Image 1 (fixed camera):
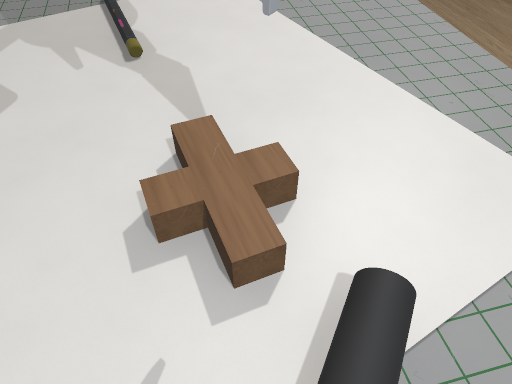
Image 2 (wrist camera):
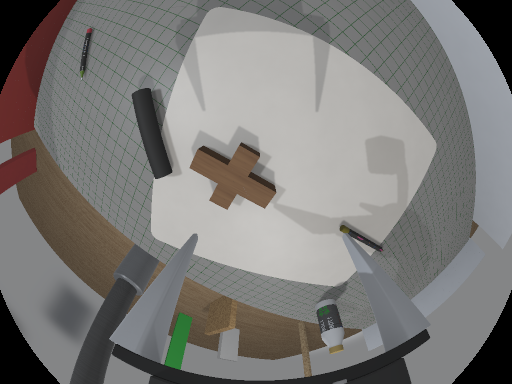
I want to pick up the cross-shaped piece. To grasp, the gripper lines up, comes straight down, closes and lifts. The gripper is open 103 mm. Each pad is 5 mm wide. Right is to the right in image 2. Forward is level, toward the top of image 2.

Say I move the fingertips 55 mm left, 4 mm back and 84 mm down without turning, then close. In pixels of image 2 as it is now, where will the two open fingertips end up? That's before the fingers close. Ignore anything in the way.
(177, 189) and (264, 190)

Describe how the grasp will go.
A finger hits the cross-shaped piece on the way in.

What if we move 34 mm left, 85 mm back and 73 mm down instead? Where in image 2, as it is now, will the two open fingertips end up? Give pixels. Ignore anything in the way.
(201, 247) and (278, 250)
